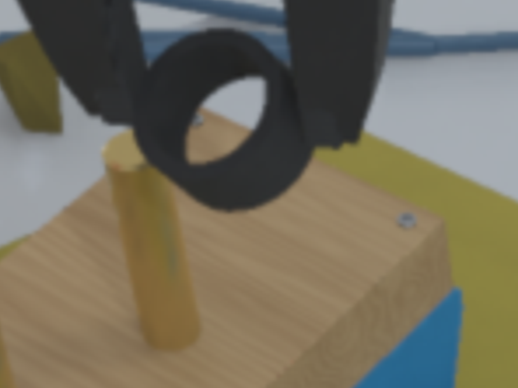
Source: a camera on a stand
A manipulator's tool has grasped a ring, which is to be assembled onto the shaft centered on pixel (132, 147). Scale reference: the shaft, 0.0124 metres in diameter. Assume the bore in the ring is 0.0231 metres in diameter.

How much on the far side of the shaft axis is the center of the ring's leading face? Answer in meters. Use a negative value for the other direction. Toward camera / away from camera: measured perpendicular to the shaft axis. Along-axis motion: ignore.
-0.0221
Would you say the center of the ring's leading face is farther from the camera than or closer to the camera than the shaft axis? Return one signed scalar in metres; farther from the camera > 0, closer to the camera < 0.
-0.0221
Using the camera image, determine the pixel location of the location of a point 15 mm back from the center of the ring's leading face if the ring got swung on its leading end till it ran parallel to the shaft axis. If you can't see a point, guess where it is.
x=232, y=72
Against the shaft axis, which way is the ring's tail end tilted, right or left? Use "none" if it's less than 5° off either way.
left
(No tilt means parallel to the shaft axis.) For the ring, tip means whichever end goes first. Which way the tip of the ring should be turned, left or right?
It should be turned to the left.
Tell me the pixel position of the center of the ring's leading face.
x=243, y=136
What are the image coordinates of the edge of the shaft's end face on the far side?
x=129, y=130
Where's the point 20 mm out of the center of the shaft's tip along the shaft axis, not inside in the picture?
x=115, y=67
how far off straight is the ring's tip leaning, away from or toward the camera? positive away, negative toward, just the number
+20°
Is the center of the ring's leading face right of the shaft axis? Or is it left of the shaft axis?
right
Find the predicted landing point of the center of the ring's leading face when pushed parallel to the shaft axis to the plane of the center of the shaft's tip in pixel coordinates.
x=256, y=205
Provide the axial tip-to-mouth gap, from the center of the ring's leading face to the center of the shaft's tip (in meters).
0.0167 m
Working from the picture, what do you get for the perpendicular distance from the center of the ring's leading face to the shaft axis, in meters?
0.0303 m
